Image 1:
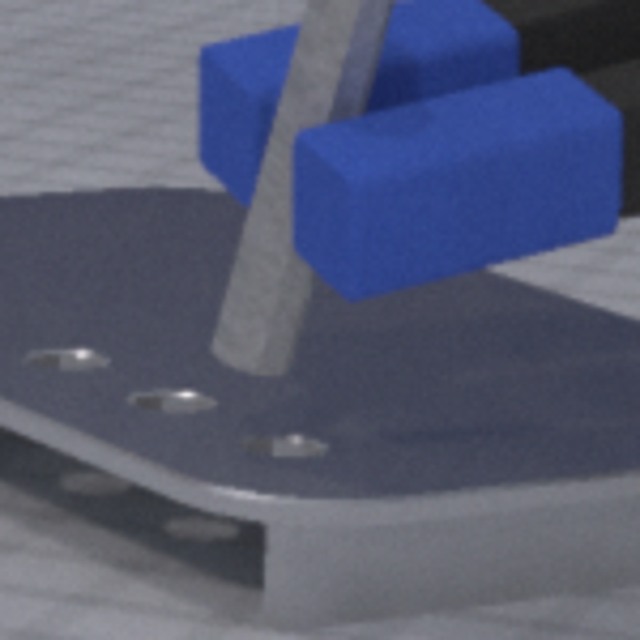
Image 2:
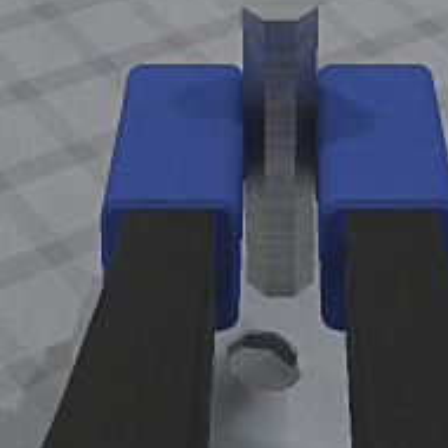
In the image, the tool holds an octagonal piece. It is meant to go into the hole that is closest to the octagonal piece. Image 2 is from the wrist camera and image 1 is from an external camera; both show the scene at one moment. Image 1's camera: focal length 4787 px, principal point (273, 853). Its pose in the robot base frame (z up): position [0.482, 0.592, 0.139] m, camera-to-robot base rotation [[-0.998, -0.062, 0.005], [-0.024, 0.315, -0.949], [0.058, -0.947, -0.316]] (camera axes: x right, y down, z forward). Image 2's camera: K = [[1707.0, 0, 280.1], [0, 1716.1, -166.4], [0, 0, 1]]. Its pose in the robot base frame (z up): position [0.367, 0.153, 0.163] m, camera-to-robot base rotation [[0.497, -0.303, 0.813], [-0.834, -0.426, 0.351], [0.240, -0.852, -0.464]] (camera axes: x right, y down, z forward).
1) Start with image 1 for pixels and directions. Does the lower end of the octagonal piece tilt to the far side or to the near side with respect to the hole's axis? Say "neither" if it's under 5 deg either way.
far side
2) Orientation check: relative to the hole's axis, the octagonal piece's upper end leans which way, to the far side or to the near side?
near side
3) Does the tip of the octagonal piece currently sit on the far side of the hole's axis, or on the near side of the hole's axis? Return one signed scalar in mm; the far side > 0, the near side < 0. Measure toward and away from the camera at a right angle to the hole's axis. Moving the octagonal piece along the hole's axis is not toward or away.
-2.3
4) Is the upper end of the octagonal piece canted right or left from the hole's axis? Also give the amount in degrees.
right, 12 deg
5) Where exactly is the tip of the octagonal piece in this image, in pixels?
(250, 358)
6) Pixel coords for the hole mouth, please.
(282, 445)
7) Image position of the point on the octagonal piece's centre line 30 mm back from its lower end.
(343, 28)
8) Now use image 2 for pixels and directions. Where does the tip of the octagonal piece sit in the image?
(280, 270)
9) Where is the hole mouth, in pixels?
(264, 360)
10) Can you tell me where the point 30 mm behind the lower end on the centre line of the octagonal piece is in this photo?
(280, 33)
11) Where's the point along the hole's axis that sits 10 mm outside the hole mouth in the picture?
(289, 284)
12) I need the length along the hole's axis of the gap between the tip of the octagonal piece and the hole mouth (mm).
8.0 mm
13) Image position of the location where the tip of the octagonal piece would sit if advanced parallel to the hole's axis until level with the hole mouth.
(260, 329)
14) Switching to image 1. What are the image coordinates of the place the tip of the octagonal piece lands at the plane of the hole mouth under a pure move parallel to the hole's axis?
(245, 449)
